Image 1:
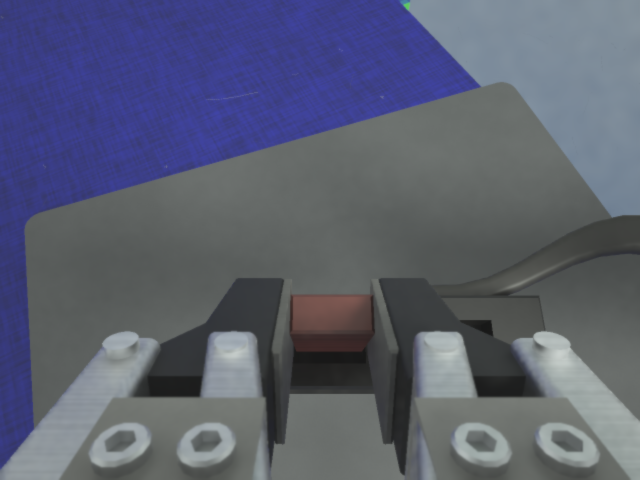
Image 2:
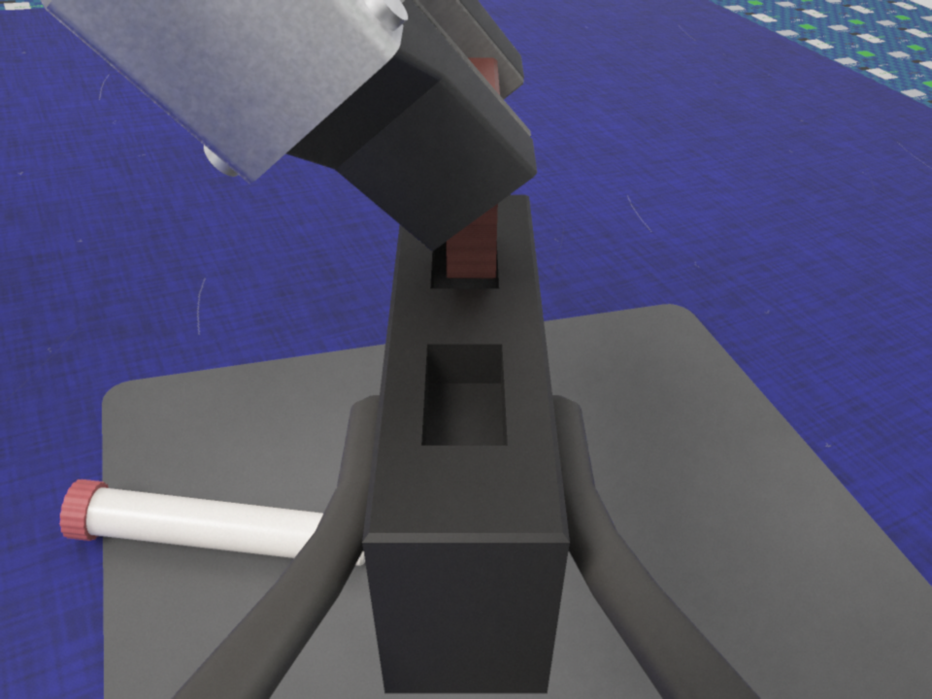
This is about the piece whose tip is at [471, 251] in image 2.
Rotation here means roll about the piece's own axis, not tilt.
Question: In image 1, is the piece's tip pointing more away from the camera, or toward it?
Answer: Away
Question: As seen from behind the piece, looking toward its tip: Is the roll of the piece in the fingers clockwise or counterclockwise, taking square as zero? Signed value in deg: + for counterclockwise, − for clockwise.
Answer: 0.0
